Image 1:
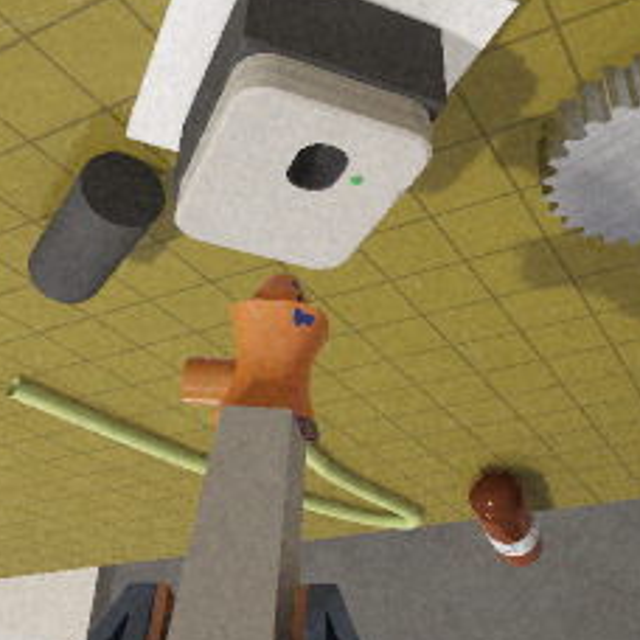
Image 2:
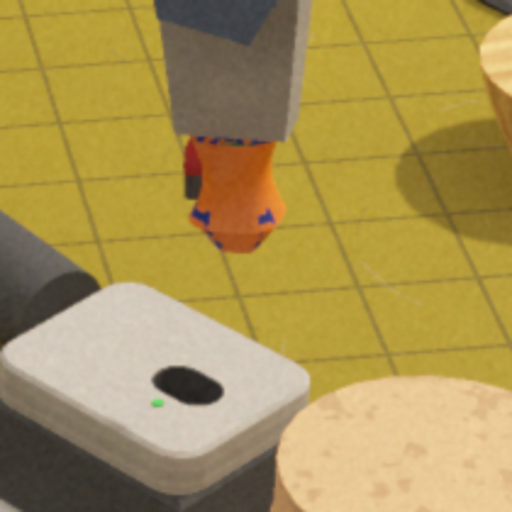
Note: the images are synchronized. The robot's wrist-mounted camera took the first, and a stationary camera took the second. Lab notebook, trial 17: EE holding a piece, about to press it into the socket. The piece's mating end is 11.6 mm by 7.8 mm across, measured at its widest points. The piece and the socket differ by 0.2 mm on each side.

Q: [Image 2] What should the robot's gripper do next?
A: Tilt the piece's rear end 4° right and 5° closer to the camera, pivoting on its tip. Twist it 27° clockwise, as seen from its rear end. Move the piece 6.2 mm left and 2.0 mm closer to the camera. Then guide it straight in.
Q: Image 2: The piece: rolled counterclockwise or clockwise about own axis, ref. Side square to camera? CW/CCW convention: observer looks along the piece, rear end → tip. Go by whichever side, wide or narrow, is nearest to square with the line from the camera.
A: clockwise
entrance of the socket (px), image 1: (317, 168)
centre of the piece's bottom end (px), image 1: (285, 283)
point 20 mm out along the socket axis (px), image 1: (312, 270)
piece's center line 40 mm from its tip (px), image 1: (245, 587)
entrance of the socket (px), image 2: (188, 385)
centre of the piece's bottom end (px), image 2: (237, 246)
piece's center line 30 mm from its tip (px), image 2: (236, 71)
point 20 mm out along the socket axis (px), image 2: (195, 282)
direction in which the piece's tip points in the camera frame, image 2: [0.11, 0.83, 0.55]
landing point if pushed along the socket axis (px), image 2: (226, 380)
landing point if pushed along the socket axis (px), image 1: (294, 146)
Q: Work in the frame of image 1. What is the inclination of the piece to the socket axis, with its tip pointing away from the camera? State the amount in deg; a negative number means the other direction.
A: -6
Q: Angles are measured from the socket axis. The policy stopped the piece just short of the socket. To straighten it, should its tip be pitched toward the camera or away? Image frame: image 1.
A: Its tip should be pitched away from the camera.
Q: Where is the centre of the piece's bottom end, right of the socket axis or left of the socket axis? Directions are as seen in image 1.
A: left
